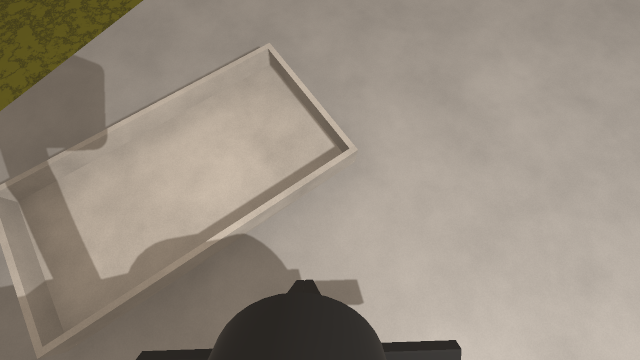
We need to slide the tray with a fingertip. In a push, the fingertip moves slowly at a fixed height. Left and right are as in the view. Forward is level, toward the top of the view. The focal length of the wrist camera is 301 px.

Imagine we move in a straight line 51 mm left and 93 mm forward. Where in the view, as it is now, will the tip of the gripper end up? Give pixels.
(233, 143)

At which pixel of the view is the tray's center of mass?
(184, 178)

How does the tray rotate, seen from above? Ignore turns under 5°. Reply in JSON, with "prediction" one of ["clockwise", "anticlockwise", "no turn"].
{"prediction": "anticlockwise"}
